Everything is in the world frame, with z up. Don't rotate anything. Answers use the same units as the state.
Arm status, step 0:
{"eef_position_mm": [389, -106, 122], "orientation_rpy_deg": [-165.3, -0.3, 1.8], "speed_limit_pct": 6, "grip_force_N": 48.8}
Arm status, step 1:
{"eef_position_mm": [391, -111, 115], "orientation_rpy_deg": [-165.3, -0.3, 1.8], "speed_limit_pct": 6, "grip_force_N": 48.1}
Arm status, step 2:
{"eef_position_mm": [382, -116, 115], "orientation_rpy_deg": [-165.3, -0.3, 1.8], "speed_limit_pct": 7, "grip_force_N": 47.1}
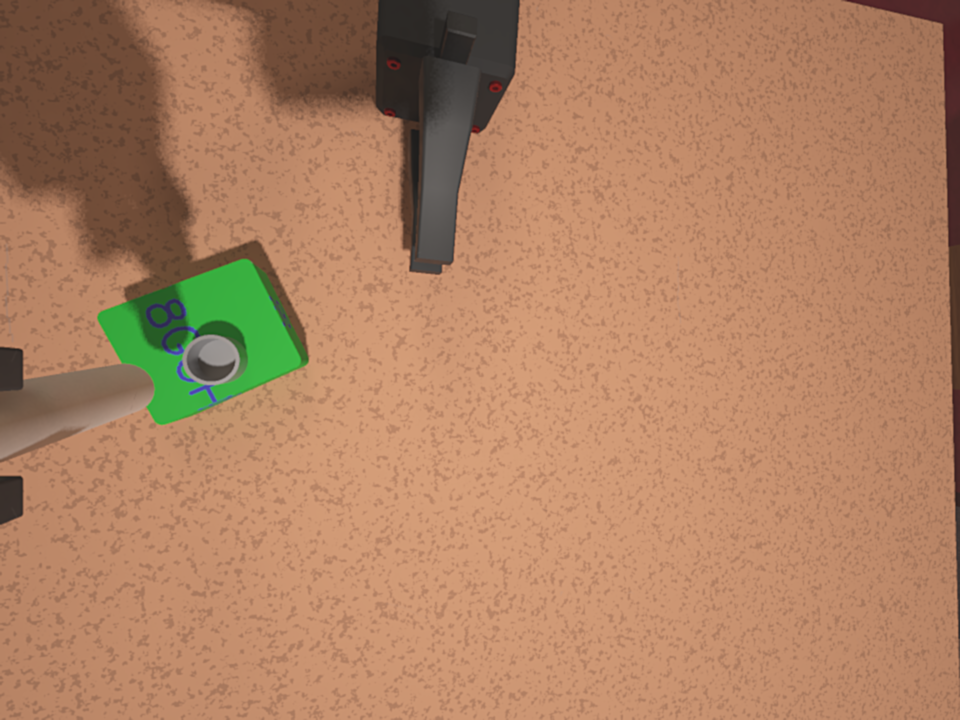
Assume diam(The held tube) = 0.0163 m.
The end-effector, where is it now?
[382, -116, 115]
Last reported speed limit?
7%
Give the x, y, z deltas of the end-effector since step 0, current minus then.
[-7, -10, -7]
